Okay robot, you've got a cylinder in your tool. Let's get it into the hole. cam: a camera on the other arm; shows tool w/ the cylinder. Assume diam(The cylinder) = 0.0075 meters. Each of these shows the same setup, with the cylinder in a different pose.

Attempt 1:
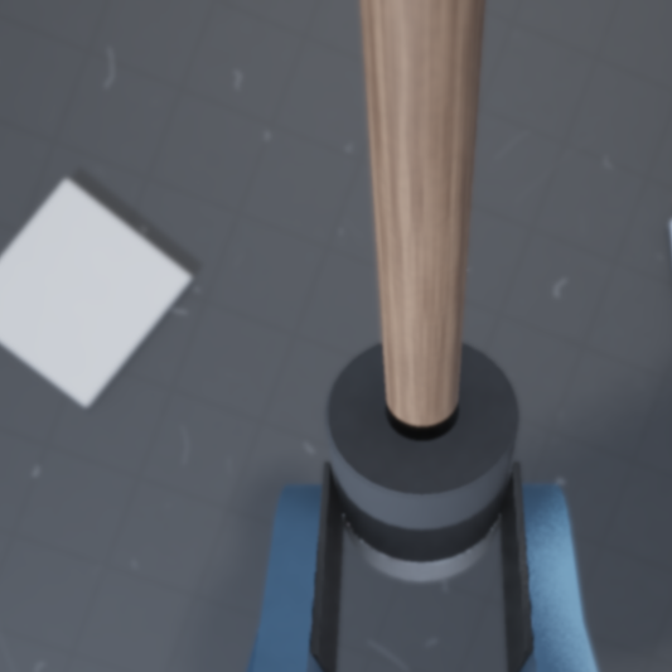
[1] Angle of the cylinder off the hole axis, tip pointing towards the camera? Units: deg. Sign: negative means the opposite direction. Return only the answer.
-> 0

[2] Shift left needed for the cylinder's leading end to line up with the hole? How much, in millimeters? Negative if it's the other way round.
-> 0
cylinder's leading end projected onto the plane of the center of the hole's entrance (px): [422, 409]

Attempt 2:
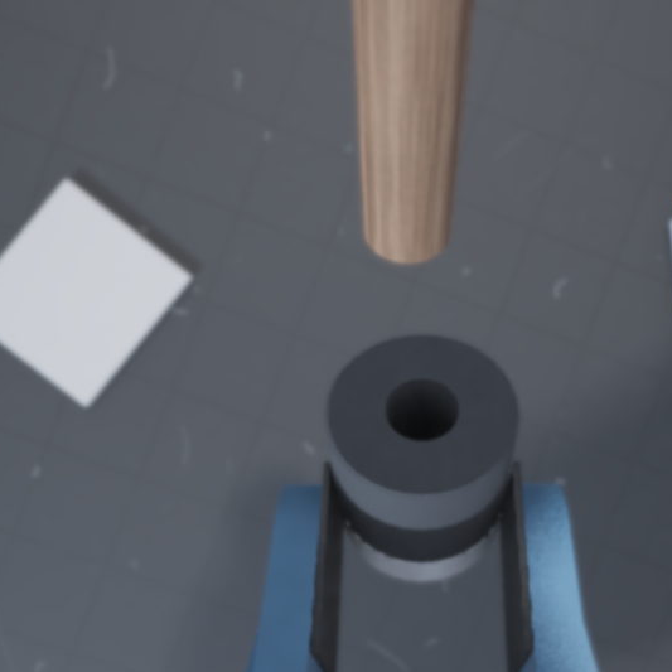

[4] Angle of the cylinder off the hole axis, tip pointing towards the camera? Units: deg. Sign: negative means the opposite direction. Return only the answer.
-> -5

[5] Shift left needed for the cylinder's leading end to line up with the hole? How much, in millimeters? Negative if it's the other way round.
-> -1
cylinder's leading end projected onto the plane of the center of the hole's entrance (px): [410, 383]

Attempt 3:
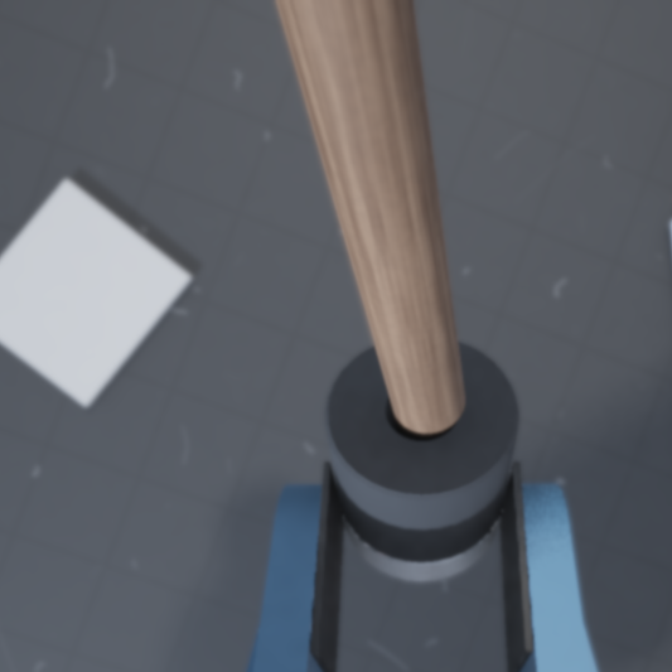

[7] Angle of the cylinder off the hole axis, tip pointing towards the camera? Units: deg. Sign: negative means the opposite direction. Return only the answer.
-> -3

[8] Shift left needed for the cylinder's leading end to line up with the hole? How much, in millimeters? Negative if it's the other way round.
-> 1
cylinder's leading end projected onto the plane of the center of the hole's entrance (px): [428, 417]

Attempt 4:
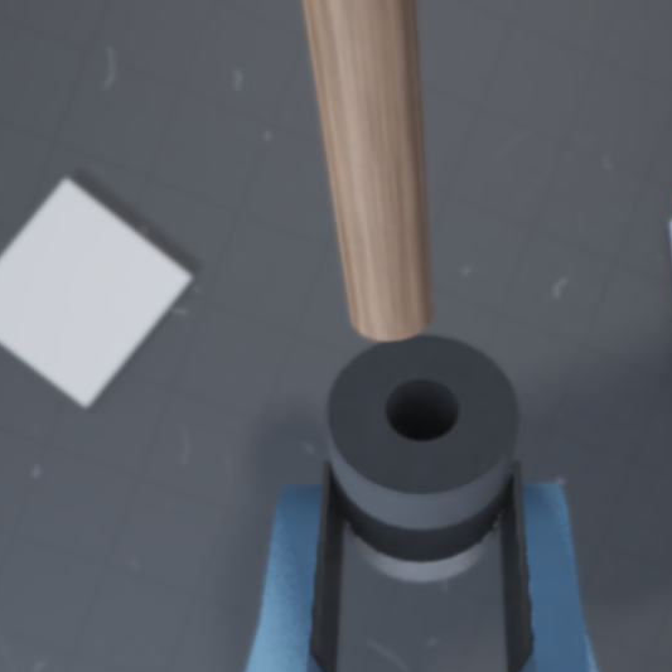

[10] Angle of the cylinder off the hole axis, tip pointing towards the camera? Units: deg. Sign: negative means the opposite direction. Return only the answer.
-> 11

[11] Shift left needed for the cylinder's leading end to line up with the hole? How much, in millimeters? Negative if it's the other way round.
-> -3
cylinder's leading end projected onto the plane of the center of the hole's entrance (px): [396, 409]

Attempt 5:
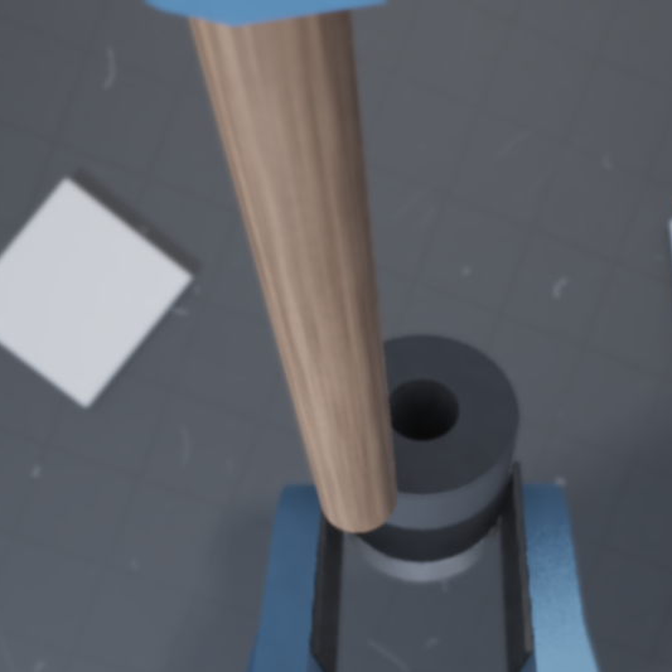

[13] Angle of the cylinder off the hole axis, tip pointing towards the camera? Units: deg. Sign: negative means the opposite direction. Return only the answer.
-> 1

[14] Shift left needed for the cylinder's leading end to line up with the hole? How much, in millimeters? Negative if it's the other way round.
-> -7
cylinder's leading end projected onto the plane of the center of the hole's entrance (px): [359, 498]

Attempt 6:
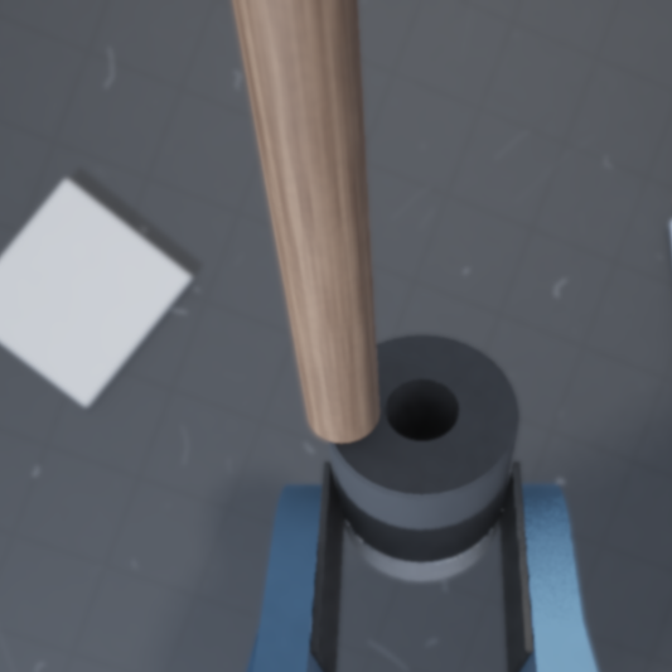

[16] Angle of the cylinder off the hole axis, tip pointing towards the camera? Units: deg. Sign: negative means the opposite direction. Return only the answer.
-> 3

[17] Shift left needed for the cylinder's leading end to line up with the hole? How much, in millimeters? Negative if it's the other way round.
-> -8
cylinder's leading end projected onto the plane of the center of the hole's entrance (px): [345, 422]

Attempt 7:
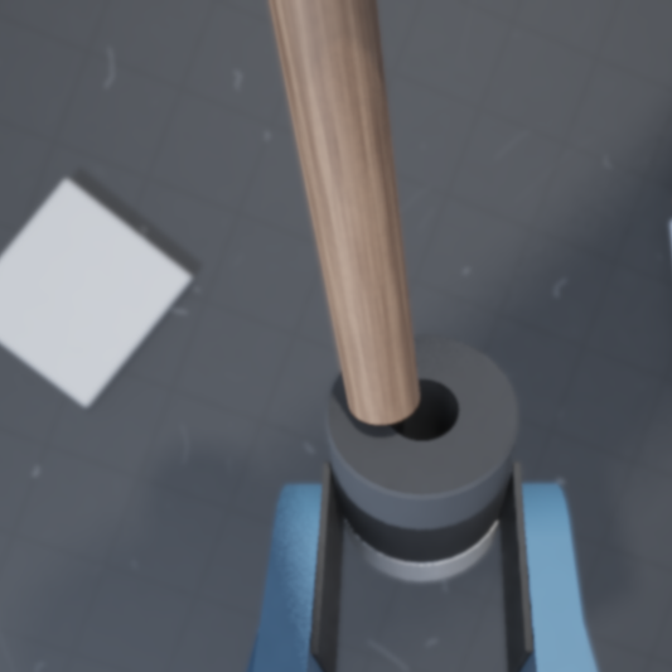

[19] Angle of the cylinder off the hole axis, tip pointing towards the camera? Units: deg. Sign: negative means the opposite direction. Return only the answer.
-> 12

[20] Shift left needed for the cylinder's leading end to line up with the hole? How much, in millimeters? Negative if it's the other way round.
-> -4
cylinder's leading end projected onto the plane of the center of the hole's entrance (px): [385, 409]

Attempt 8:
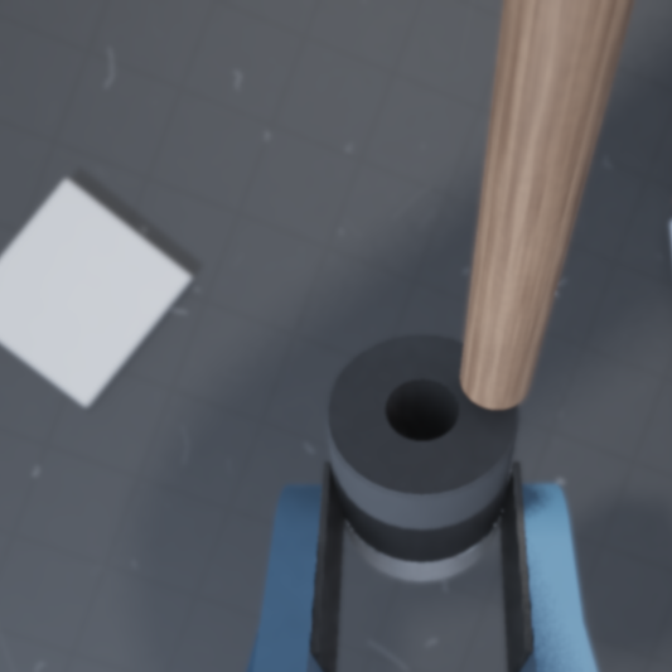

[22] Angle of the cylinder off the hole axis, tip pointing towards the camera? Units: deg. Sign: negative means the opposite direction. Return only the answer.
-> -4

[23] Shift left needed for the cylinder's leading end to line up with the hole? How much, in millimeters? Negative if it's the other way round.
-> 8
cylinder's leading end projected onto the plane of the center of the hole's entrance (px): [493, 393]
